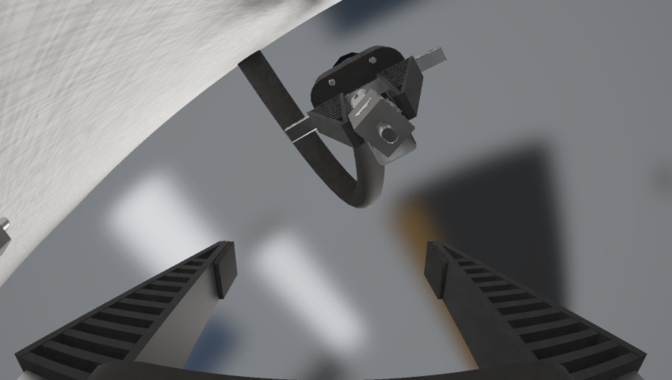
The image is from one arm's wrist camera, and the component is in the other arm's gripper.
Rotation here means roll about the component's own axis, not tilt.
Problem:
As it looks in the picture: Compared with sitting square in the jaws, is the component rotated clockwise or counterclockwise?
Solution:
counterclockwise

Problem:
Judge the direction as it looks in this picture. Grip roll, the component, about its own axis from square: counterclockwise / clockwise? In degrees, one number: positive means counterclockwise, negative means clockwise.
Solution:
21

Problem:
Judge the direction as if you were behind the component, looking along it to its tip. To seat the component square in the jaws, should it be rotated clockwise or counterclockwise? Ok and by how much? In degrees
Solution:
21° counterclockwise
